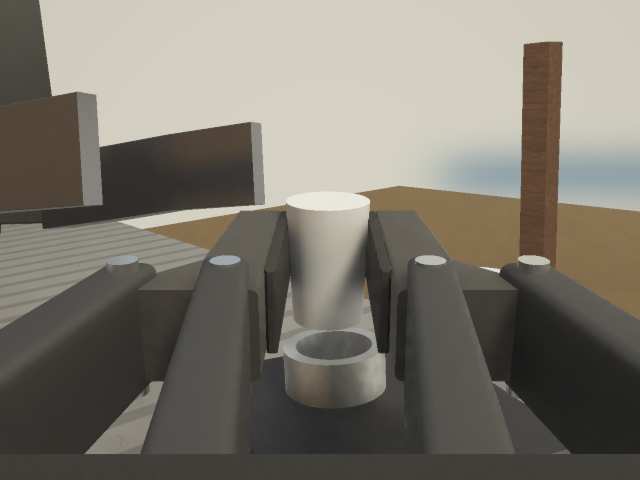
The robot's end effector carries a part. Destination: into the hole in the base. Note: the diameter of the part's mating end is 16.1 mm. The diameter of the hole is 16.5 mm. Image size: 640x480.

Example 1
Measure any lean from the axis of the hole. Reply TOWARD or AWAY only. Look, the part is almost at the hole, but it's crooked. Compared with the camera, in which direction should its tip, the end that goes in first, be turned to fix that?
TOWARD

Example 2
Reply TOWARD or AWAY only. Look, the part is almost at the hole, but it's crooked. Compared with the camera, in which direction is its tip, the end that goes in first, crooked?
AWAY

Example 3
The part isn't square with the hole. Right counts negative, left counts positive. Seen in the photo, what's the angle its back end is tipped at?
-2.6°

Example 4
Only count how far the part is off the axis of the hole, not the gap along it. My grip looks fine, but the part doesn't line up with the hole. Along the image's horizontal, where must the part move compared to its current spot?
To the right of it.
